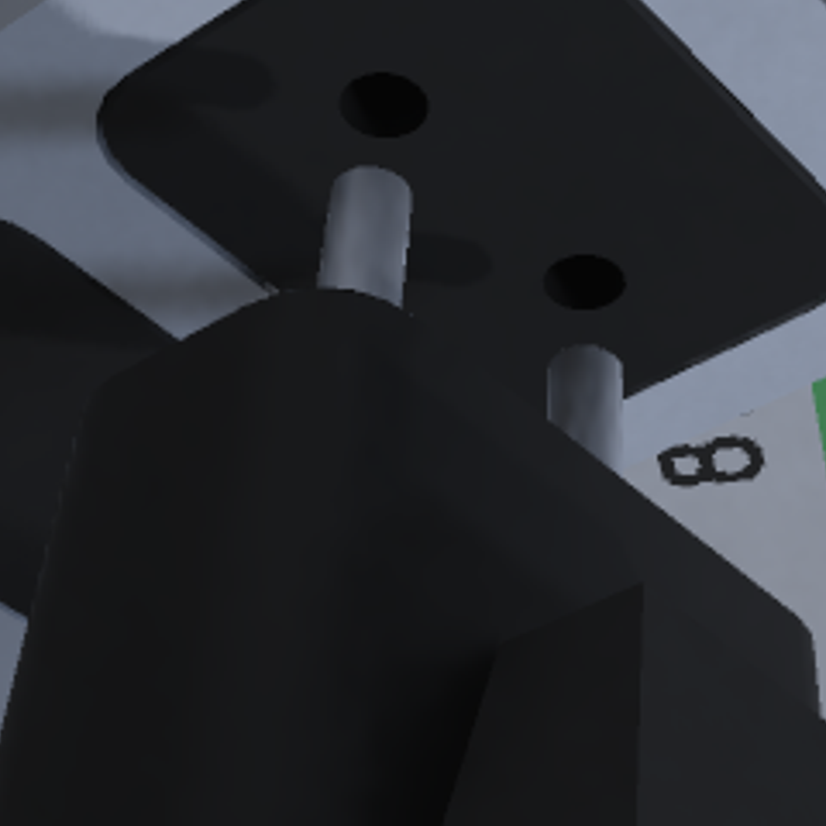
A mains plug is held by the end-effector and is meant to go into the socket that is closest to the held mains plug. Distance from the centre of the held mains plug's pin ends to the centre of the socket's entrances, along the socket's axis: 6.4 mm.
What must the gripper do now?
It's lined up and straight, so guide it straight in.

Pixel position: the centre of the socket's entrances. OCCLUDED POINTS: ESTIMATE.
(488, 197)

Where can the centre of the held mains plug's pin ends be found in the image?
(483, 278)

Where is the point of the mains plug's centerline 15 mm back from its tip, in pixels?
(469, 509)

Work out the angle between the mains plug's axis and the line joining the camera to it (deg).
50

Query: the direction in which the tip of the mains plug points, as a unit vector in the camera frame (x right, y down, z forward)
[0.04, -0.64, 0.77]

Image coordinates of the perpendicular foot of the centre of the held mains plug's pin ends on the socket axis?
(485, 279)

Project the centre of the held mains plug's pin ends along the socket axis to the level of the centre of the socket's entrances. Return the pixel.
(485, 197)

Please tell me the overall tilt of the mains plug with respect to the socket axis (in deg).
2
